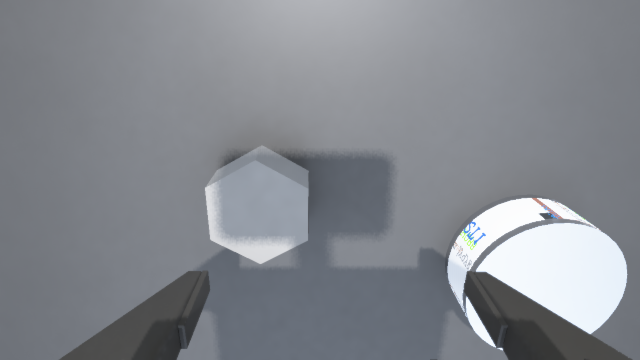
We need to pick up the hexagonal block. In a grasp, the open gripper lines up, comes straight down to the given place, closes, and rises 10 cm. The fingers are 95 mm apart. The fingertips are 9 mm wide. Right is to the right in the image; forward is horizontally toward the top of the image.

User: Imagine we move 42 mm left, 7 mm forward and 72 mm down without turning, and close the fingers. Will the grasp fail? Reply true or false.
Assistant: false

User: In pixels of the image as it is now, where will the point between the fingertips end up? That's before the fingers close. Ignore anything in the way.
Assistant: [252, 189]
